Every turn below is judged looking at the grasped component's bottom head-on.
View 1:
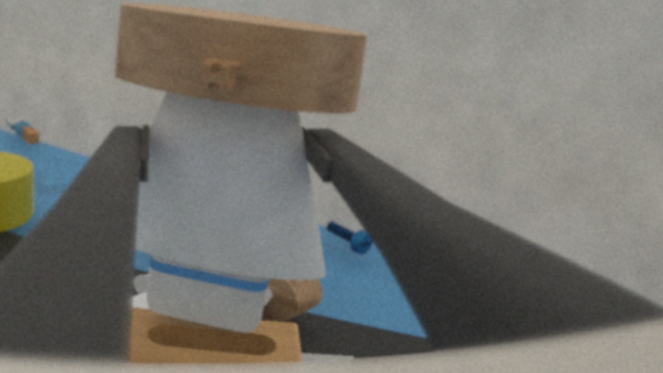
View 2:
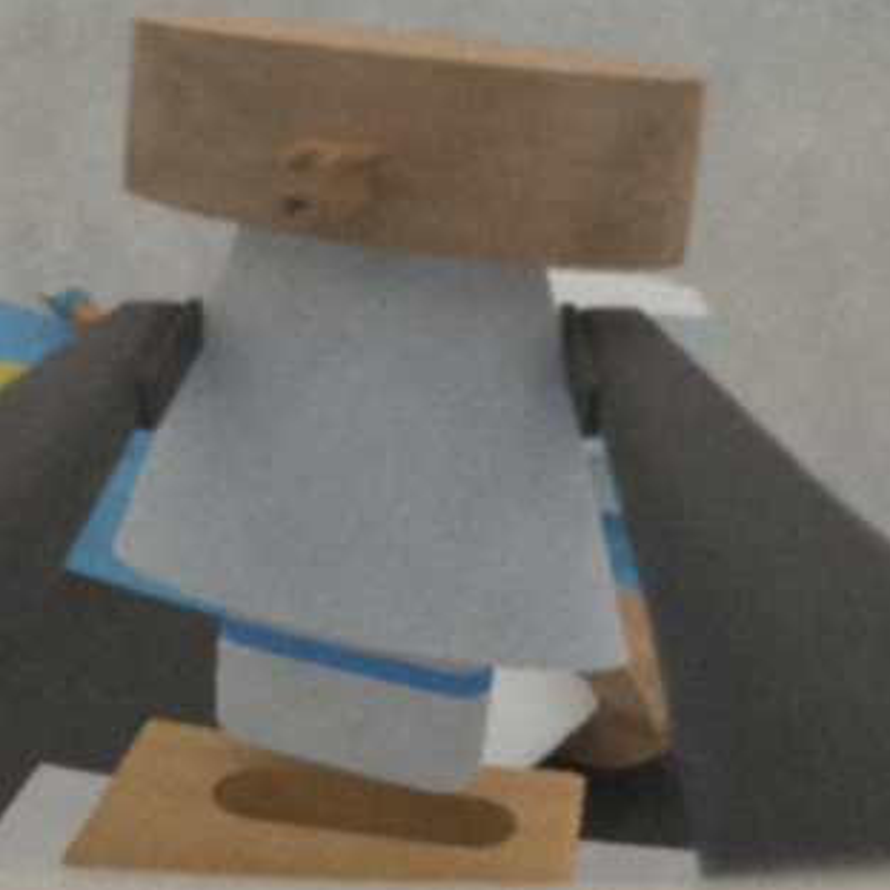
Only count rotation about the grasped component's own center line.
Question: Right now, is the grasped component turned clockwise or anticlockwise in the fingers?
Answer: Anticlockwise
